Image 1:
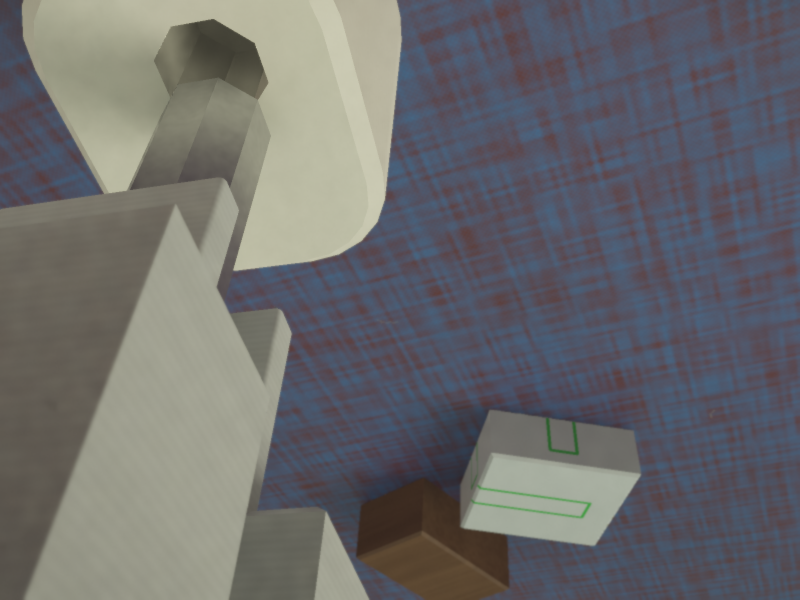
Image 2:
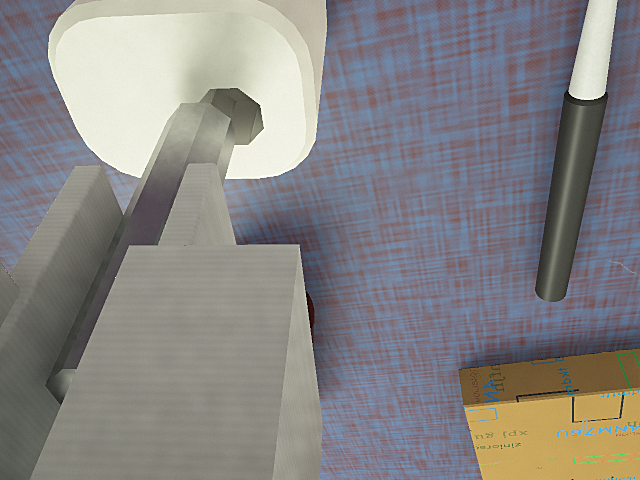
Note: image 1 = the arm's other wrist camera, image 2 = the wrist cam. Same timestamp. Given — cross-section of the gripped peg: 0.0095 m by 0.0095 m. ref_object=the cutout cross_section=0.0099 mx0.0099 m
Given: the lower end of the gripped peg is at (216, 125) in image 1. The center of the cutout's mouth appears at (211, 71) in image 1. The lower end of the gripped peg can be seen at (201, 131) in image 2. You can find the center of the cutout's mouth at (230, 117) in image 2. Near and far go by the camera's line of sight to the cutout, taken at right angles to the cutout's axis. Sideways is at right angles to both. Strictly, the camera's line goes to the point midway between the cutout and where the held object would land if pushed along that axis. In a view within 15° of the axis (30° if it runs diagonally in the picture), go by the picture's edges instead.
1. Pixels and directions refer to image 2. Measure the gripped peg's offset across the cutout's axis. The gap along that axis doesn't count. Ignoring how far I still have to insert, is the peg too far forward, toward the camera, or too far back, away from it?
It's too far back.

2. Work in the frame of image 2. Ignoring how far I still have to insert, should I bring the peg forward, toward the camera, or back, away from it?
I should bring it forward.

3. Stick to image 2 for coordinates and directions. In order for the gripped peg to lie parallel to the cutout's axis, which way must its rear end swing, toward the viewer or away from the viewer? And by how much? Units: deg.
0 degrees
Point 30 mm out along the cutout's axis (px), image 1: (121, 294)
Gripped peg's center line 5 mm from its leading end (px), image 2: (194, 150)
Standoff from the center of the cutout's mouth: 3.6 mm
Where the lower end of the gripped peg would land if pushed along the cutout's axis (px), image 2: (206, 118)
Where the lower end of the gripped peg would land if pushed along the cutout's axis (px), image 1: (223, 105)

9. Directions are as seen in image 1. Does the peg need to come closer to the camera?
Yes.
